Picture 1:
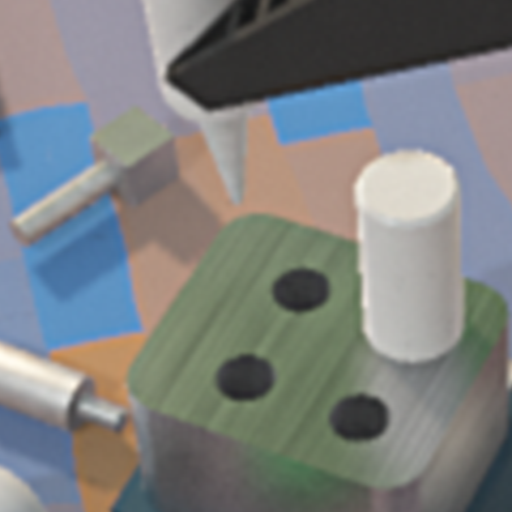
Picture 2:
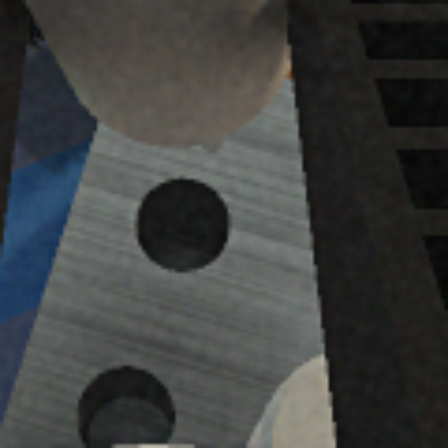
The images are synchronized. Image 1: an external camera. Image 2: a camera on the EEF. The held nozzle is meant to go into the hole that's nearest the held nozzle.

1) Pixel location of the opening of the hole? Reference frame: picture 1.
(245, 378)
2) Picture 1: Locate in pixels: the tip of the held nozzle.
(237, 199)
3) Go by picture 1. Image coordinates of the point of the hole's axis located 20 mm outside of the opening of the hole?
(236, 304)
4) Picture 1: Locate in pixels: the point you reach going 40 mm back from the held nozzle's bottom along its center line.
(210, 43)
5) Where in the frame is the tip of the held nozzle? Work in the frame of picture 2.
(212, 141)
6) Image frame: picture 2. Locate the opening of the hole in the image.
(182, 224)
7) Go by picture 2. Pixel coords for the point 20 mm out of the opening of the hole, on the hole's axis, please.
(185, 185)
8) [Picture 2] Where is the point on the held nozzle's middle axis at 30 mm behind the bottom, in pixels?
(179, 39)
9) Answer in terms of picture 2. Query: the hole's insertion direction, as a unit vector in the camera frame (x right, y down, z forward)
[0.00, 0.34, 0.94]
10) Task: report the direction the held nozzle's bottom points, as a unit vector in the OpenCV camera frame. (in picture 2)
[0.11, 0.34, 0.93]
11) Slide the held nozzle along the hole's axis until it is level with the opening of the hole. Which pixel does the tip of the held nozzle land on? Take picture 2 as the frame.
(201, 238)
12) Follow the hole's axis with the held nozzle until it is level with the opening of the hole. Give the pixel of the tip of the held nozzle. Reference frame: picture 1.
(256, 369)
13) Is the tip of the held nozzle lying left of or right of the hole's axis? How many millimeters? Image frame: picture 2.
Right, 2 mm
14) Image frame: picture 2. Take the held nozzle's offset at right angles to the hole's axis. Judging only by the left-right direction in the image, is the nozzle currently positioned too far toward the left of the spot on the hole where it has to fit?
No
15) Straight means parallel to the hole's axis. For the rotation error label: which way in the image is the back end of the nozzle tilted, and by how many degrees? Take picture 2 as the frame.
Left, 6°
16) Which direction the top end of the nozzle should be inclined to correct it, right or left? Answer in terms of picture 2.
It should be inclined to the right.
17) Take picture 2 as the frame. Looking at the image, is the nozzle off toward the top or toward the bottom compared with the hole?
It's off toward the bottom of the image.
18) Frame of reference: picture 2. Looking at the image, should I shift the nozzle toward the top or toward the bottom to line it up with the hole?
Shift it toward the top of the image.
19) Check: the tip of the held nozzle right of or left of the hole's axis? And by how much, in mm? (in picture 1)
Right, 2 mm
